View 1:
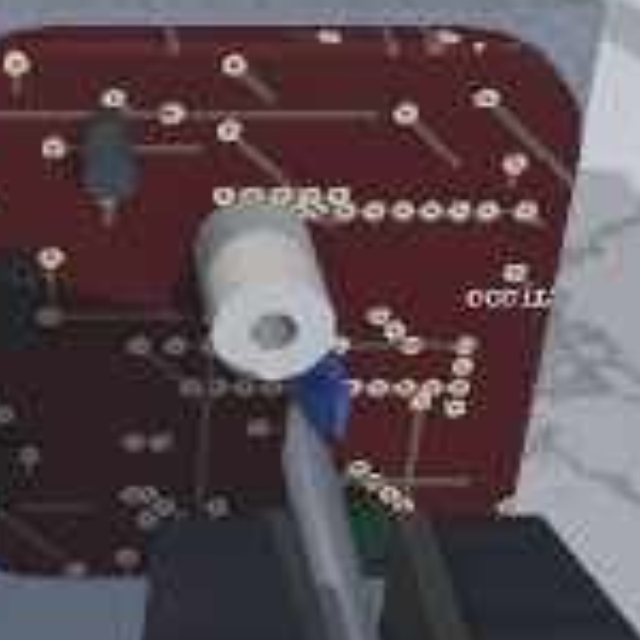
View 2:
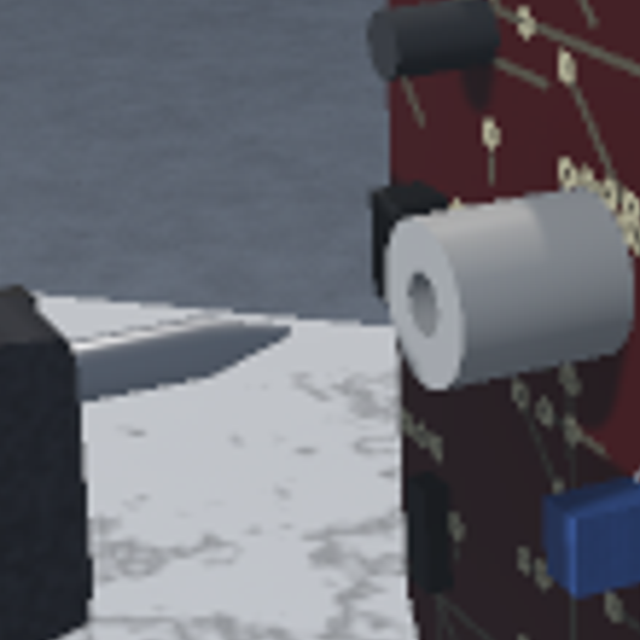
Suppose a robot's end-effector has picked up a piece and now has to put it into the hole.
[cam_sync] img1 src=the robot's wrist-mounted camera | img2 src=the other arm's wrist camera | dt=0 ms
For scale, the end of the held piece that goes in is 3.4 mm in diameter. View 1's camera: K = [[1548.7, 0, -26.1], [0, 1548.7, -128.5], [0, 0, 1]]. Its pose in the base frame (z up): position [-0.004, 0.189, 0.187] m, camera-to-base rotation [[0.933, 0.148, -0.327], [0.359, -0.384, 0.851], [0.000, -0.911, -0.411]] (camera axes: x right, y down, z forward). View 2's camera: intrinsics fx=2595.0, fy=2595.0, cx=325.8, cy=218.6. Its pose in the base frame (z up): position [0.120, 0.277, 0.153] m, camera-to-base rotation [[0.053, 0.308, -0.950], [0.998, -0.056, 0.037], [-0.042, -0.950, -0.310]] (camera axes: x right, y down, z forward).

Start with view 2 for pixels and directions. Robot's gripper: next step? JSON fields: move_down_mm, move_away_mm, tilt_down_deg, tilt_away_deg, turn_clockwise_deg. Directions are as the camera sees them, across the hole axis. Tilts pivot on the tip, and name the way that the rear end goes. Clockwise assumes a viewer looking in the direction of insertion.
{"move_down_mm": 0.0, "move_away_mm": 0.0, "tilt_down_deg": 0, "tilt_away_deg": 0, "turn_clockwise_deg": 0}
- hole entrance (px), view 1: (273, 331)
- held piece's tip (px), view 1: (293, 406)
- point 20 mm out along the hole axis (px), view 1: (326, 534)
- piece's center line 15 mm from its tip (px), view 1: (335, 573)
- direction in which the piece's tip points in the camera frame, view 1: [0.00, -0.41, 0.91]
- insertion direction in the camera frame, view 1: [0.00, -0.41, 0.91]
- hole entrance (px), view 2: (423, 304)
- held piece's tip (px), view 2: (289, 330)
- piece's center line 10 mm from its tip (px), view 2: (117, 364)
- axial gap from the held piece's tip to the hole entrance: 8.1 mm
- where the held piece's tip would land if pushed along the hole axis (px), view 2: (423, 304)
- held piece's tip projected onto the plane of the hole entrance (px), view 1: (273, 331)
